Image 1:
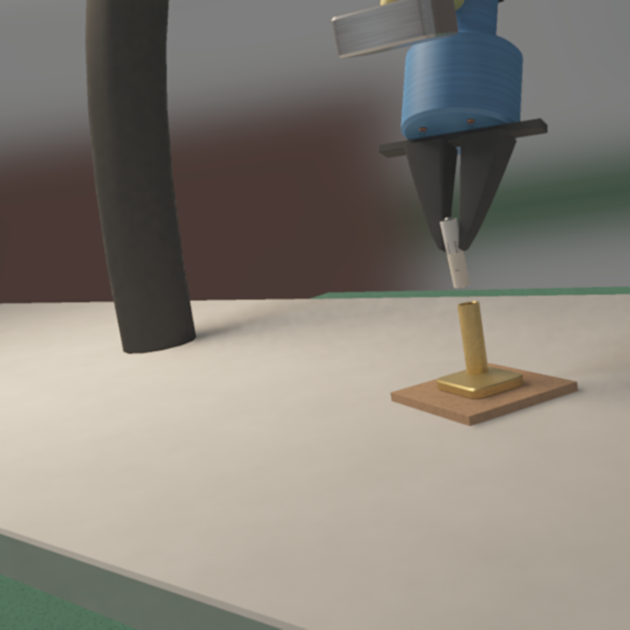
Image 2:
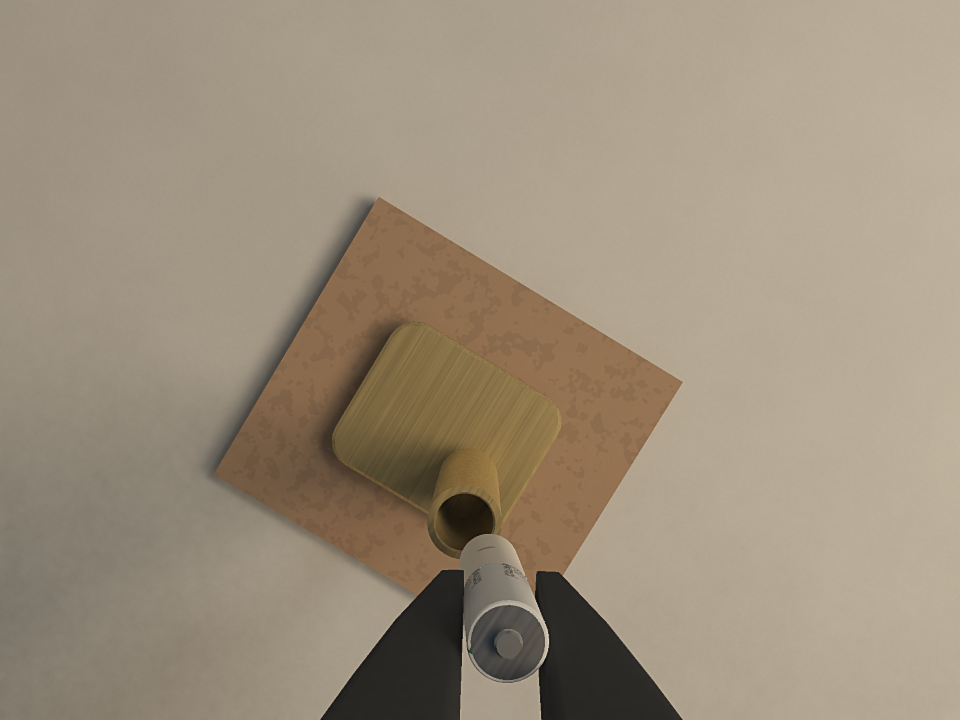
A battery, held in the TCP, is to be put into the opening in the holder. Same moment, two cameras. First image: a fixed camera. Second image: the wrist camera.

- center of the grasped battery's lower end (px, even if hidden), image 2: x=488, y=562
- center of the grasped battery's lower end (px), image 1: x=462, y=286
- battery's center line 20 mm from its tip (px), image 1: x=455, y=256
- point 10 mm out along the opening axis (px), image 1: x=466, y=288
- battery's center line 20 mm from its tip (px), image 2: x=495, y=592
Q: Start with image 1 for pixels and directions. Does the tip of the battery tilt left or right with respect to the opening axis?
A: right
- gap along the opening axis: 1.08 cm
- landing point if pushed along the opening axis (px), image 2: x=488, y=546
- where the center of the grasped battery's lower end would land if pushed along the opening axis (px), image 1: x=464, y=302
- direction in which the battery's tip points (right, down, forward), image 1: [0.23, 0.95, 0.20]
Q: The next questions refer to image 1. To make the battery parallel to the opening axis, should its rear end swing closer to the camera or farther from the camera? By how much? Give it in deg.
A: 2.2° farther
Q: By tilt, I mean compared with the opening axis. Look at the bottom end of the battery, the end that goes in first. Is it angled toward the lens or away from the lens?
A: away
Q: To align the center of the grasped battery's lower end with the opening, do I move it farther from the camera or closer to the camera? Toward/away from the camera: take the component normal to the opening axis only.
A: closer
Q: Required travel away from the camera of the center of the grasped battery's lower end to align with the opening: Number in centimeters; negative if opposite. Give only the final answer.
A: -0.61
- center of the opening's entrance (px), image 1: x=468, y=303
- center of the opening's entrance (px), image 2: x=464, y=522
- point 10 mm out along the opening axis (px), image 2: x=463, y=536
